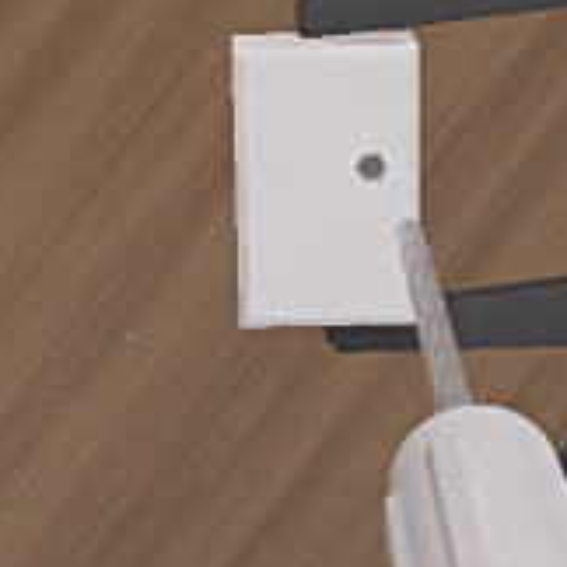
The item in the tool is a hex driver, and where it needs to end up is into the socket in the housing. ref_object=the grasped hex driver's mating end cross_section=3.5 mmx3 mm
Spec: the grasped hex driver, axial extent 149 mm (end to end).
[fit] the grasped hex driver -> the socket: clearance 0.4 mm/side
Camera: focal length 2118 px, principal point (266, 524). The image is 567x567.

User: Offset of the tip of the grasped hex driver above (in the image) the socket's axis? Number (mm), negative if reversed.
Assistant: -2
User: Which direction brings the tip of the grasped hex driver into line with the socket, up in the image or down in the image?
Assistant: Up
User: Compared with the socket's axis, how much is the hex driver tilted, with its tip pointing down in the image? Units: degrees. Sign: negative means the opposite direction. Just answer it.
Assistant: -3
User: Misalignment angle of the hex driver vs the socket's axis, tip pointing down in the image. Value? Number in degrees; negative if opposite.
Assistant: -3
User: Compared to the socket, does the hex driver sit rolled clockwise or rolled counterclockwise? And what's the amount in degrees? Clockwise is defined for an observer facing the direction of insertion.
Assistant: Hard to tell from this view: probably between 16° clockwise and 16° counterclockwise. A closer look or another angle would help.
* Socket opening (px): (371, 169)
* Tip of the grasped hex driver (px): (409, 230)
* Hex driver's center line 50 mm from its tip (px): (442, 360)
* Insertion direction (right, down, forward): [0.00, -0.34, 0.94]
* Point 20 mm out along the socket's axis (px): (378, 197)
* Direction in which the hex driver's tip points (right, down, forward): [-0.01, -0.39, 0.92]
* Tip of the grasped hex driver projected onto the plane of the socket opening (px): (395, 186)
